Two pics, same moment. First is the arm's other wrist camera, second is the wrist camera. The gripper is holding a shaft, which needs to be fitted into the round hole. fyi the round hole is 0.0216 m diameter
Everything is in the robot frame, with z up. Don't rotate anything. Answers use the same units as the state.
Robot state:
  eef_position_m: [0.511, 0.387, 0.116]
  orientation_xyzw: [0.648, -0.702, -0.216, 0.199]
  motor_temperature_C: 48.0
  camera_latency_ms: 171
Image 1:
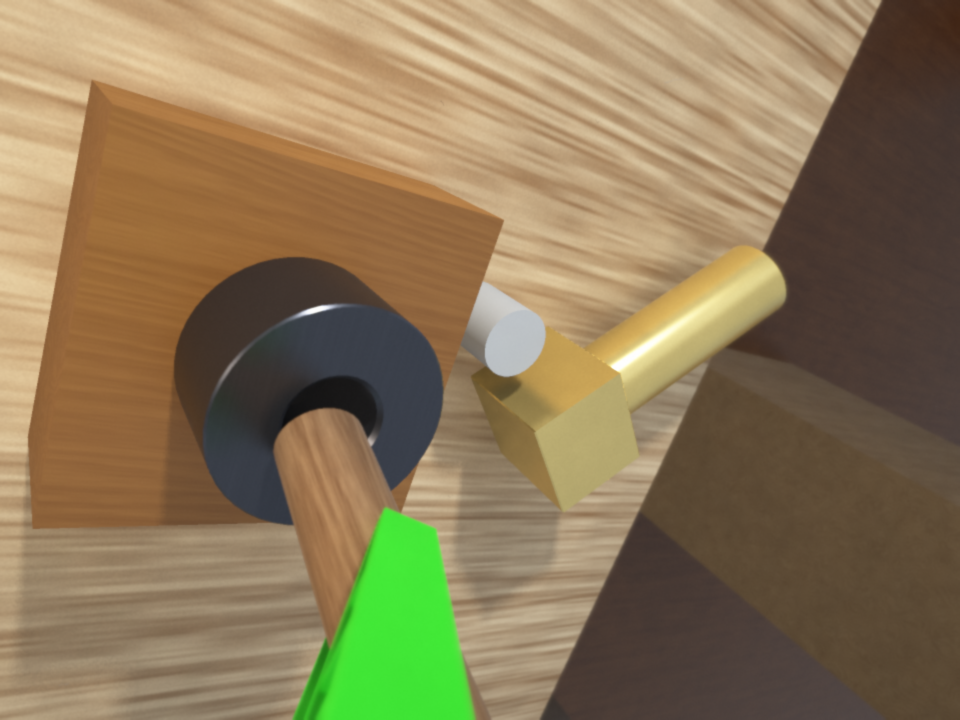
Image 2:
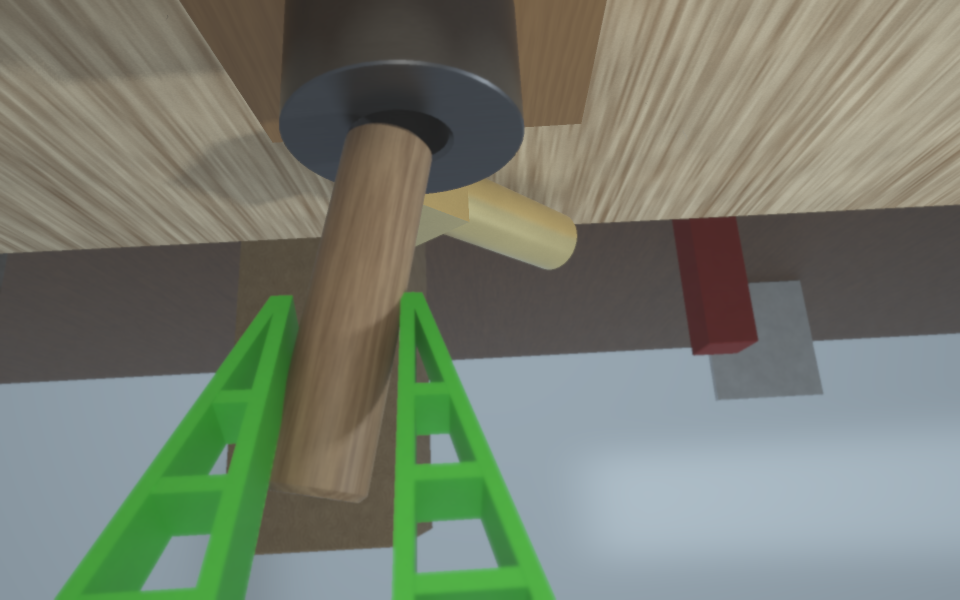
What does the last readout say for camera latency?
171 ms
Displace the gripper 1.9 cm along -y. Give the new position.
[0.511, 0.368, 0.116]
